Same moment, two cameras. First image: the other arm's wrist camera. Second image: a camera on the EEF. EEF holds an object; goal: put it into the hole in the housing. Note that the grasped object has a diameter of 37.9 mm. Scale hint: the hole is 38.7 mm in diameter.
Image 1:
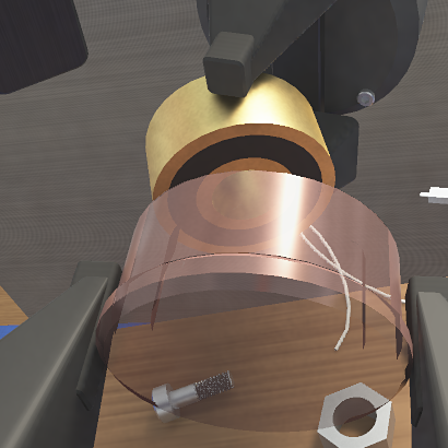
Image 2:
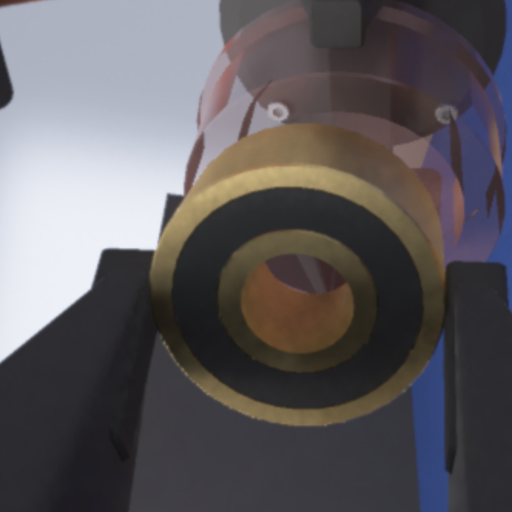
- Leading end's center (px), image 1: [246, 195]
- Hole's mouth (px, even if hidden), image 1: [266, 264]
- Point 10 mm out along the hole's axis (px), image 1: [271, 225]
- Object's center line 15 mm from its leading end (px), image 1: [234, 147]
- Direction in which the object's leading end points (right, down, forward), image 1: [0.24, 0.78, -0.58]
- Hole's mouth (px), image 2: [343, 213]
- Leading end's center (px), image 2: [311, 249]
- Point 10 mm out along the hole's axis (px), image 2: [339, 255]
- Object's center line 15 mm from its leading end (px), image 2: [298, 299]
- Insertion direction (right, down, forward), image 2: [0.03, -0.66, 0.75]
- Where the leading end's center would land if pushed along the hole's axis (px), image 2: [320, 186]
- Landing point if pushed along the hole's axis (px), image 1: [238, 252]
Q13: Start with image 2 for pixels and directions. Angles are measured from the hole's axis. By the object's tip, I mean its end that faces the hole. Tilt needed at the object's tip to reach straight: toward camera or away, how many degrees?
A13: Toward, 16°
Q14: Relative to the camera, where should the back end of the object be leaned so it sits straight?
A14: Away from the camera
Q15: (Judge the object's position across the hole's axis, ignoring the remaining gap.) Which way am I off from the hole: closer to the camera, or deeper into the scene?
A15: Closer to the camera.
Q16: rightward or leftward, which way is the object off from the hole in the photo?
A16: leftward
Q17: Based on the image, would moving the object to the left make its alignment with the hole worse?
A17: Yes
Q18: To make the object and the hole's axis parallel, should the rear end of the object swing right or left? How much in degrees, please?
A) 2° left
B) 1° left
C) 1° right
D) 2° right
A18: D
